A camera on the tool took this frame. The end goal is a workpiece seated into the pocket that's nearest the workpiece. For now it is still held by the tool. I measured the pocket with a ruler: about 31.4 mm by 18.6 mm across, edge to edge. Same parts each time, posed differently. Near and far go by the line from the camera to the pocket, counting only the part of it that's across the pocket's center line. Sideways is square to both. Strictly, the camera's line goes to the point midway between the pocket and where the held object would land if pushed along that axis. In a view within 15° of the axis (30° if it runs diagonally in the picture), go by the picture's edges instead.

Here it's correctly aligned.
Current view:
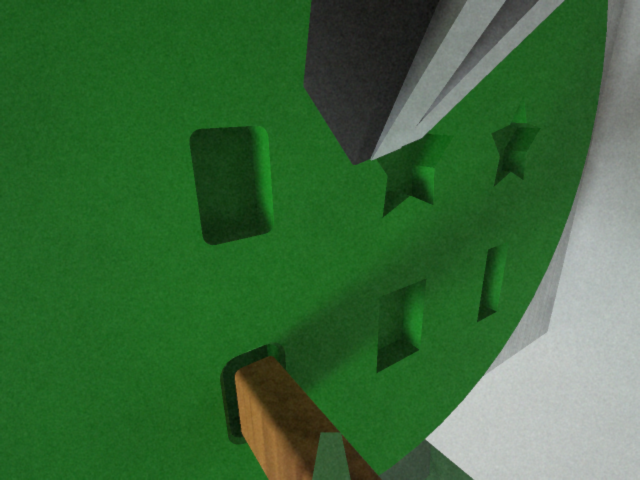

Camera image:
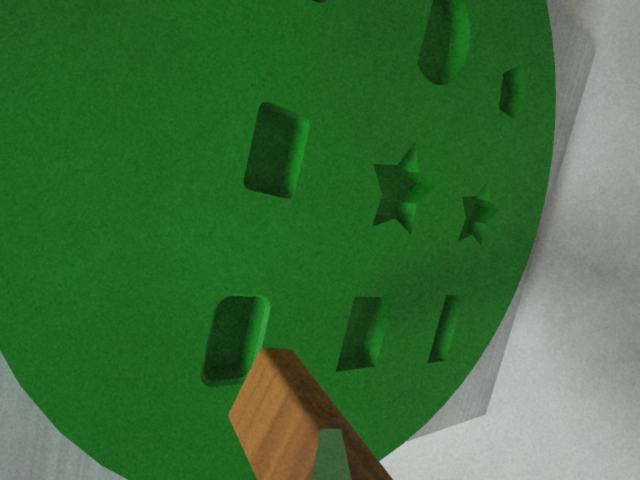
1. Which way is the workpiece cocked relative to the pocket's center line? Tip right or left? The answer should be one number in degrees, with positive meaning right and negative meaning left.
7
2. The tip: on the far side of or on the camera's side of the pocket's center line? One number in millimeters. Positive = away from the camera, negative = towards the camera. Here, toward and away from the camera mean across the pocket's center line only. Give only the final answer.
3.8
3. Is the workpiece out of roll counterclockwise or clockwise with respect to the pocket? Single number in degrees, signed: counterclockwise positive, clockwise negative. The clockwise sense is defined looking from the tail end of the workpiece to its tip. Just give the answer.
-8
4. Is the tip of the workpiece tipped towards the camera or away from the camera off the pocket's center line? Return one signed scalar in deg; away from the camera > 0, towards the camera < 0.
-7
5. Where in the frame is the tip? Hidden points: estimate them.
[260, 381]
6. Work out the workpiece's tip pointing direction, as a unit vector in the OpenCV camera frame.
[-0.53, -0.39, 0.75]

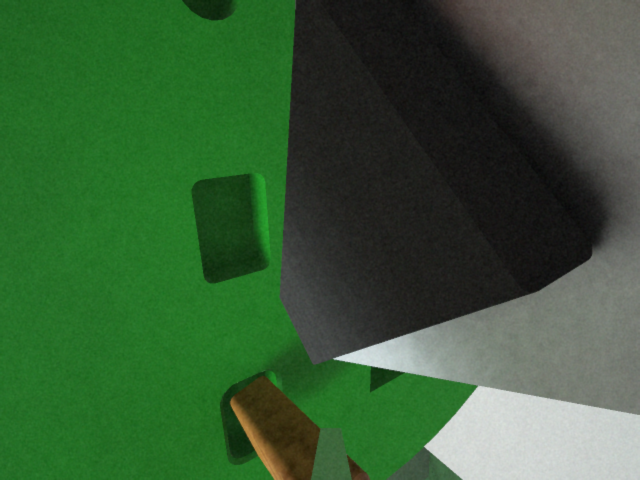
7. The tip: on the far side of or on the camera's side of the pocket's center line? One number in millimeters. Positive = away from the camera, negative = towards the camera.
-3.0
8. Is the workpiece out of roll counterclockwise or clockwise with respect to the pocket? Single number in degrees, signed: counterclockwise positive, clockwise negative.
14
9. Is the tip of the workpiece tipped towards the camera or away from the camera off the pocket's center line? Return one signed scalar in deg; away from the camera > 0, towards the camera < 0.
12
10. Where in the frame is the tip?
[262, 416]
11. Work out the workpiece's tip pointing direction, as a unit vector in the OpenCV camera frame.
[-0.53, -0.08, 0.84]

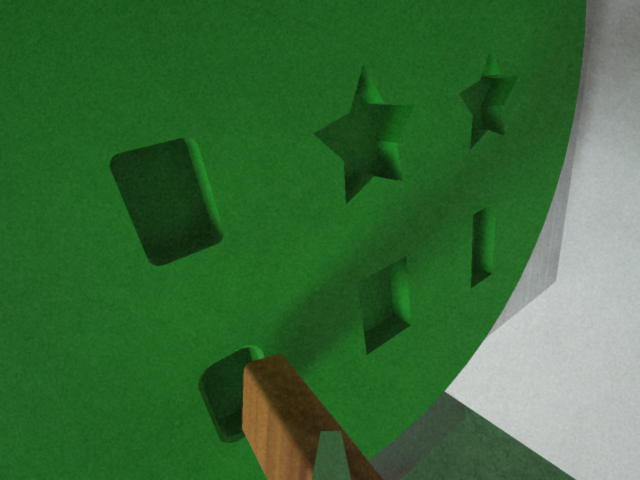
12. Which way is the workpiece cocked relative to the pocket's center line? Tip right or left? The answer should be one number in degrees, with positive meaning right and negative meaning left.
3
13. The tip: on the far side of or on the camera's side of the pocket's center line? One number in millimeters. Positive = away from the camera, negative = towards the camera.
-0.4
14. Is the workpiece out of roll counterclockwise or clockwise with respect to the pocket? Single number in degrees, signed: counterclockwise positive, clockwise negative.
-16
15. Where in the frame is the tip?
[262, 391]
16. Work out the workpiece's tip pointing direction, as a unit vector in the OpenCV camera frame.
[-0.53, -0.30, 0.80]

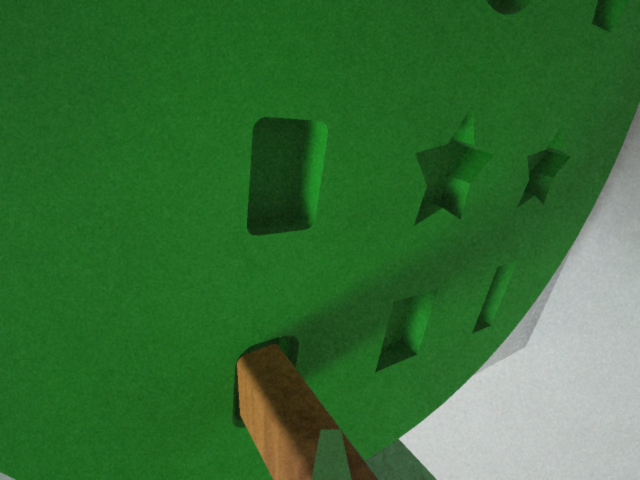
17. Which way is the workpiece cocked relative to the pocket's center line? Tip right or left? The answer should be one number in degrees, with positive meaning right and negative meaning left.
0
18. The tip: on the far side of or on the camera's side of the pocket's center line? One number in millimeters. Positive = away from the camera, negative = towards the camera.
-3.8
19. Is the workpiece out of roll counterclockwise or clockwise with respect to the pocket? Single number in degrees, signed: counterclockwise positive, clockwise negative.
6
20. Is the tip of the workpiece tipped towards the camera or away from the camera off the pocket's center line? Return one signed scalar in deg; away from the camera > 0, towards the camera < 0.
0
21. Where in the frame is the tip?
[258, 379]
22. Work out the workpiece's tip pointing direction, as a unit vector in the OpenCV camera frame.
[-0.55, -0.41, 0.73]

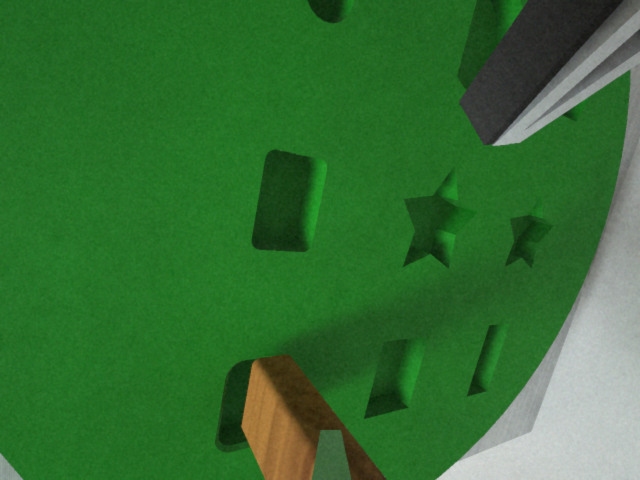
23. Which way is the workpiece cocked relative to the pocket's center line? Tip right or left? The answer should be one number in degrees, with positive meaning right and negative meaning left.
1
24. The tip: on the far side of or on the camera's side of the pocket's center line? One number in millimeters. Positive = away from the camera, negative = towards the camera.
-4.0
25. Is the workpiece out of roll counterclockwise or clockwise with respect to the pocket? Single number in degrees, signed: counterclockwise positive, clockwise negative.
1
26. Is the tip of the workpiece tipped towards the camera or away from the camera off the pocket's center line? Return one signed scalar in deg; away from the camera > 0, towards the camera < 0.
-1
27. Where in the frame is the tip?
[265, 390]
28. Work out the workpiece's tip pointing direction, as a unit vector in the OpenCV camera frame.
[-0.50, -0.29, 0.82]

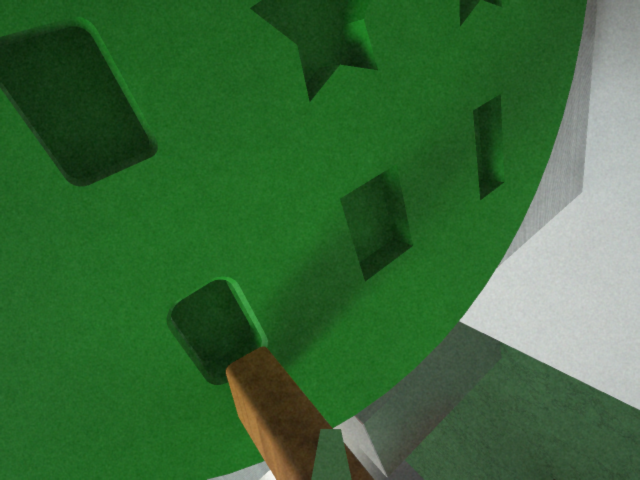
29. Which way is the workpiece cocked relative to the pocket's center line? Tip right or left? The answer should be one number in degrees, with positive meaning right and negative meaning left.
0
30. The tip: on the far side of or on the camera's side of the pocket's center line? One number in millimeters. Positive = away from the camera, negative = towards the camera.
17.8
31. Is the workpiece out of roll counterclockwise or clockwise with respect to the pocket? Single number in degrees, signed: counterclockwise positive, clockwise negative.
-11
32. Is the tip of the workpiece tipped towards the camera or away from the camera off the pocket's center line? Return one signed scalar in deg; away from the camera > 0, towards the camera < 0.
-9
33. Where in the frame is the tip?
[251, 382]
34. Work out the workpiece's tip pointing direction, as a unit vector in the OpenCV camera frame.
[-0.60, -0.40, 0.69]

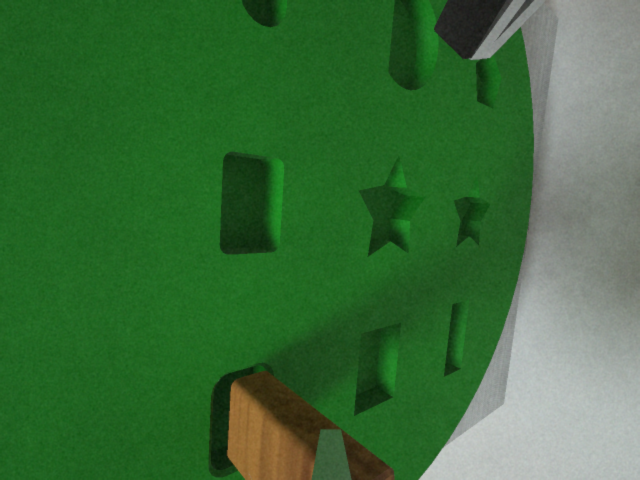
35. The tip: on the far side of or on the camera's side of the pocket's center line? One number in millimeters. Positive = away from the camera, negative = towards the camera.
-0.5
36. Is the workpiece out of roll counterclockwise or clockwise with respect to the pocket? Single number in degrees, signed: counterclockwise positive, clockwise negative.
0
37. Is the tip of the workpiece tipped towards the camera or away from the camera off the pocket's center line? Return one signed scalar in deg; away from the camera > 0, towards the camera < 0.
0
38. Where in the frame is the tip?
[247, 412]
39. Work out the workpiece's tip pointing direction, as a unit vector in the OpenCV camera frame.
[-0.65, -0.15, 0.75]
